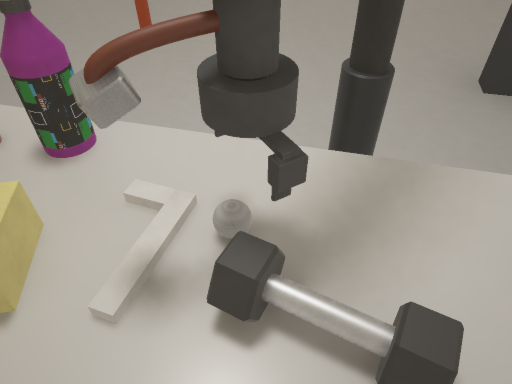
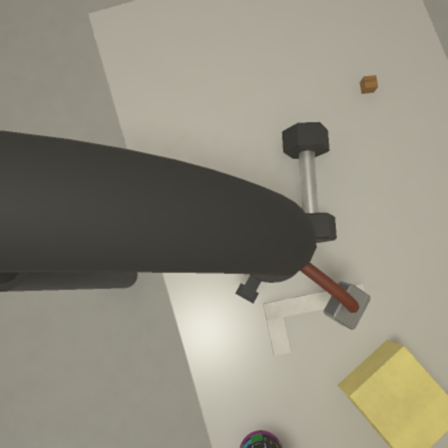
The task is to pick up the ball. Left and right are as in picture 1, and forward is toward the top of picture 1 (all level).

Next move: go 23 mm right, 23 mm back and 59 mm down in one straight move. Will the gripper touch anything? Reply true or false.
false
